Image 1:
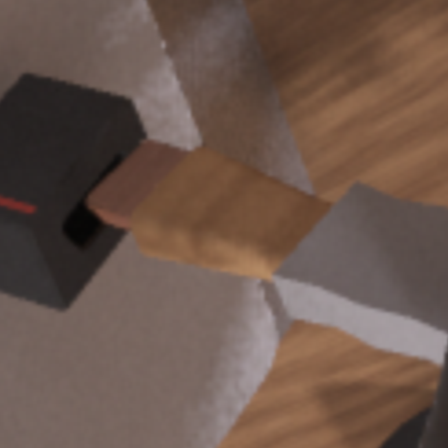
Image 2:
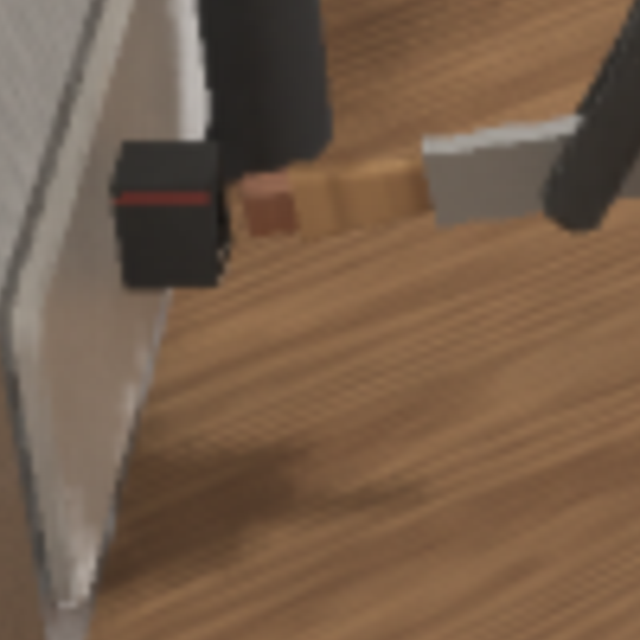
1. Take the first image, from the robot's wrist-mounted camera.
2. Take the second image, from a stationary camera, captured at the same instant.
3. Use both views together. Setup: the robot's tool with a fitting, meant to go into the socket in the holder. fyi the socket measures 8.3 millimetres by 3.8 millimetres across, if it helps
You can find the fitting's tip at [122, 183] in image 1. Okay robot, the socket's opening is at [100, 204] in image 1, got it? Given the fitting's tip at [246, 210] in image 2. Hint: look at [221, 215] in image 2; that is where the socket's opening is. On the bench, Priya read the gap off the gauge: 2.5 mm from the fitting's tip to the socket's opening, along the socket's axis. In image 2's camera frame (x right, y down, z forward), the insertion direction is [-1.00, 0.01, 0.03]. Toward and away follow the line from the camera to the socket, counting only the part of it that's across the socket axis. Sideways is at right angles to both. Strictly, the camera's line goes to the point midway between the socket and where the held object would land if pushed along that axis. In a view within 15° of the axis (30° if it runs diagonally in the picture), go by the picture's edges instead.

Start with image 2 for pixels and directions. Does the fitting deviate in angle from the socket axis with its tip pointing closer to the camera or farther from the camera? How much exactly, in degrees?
1 deg closer
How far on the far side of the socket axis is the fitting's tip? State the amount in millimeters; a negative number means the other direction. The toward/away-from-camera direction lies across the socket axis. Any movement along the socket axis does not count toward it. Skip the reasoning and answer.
2.4
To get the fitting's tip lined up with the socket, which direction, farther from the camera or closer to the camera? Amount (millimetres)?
2.4 mm closer
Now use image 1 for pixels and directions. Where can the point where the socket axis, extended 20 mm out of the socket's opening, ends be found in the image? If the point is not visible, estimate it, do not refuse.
[298, 259]
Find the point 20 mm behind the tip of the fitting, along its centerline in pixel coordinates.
[302, 240]
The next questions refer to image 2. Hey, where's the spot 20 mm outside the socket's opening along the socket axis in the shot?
[389, 213]
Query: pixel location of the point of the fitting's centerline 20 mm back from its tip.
[411, 186]
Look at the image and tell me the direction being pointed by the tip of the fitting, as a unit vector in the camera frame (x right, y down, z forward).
[-0.99, 0.14, 0.02]
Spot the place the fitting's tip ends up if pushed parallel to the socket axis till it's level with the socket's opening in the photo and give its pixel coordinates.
[224, 211]
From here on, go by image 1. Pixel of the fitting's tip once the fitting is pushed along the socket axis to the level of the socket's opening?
[98, 176]
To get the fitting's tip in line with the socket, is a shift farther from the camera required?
Yes
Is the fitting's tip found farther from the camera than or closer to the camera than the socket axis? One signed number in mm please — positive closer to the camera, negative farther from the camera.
1.3
